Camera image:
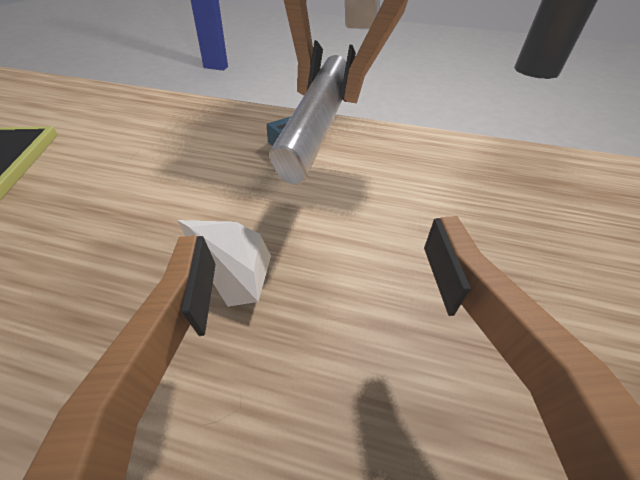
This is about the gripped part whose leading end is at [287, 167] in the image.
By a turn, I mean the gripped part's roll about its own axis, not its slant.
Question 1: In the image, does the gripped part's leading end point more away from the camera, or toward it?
toward

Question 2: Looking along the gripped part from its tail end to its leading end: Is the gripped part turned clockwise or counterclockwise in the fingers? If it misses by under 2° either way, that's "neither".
clockwise
